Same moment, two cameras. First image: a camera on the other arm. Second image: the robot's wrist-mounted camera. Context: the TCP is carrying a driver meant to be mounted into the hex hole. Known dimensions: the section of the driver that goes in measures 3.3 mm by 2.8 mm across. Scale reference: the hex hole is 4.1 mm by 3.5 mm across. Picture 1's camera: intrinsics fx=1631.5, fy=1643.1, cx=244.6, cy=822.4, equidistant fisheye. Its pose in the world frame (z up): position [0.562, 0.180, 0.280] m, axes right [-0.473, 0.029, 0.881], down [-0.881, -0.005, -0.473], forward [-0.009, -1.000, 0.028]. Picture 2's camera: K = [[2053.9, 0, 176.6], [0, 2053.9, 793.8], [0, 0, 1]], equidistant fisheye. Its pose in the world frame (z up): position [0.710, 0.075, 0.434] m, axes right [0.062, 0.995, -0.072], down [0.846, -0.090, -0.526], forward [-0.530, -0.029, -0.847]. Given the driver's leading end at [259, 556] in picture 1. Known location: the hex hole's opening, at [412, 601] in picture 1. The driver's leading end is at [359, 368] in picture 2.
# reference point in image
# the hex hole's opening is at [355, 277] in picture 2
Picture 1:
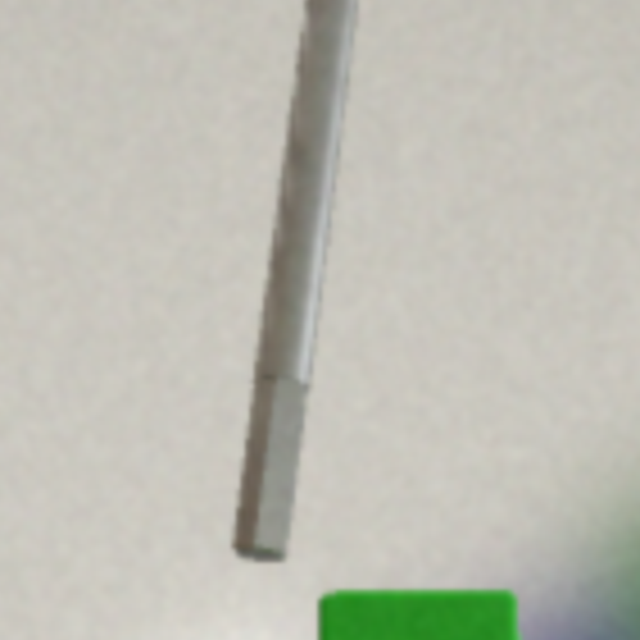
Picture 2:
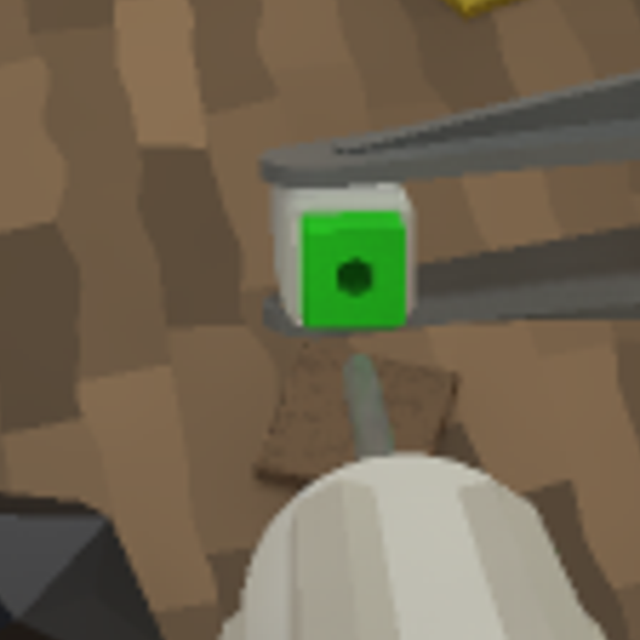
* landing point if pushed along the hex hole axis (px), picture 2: [356, 360]
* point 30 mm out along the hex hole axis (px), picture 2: [392, 379]
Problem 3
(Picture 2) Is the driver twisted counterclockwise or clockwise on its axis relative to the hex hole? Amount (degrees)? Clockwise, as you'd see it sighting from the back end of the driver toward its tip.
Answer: Can't tell exactly from this view: somewhere between 17° counterclockwise and 57° counterclockwise. I'd look again from closer, or from another side.
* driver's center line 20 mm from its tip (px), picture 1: [302, 225]
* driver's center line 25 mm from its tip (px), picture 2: [369, 424]
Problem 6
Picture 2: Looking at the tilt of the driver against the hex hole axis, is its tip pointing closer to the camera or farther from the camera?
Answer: farther
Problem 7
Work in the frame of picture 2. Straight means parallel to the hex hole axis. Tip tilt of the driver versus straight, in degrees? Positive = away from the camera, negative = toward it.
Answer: +9°
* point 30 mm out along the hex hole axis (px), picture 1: [394, 98]
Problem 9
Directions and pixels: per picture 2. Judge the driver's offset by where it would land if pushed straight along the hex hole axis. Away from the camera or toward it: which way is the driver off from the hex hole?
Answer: away
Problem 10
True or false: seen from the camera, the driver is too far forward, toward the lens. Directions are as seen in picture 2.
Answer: False
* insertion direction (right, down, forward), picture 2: [-0.02, -0.51, 0.86]
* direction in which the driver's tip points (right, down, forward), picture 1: [-0.13, 0.99, -0.07]
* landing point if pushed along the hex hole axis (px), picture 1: [259, 603]
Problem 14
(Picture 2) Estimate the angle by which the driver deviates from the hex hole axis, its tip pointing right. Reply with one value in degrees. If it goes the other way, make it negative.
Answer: 1
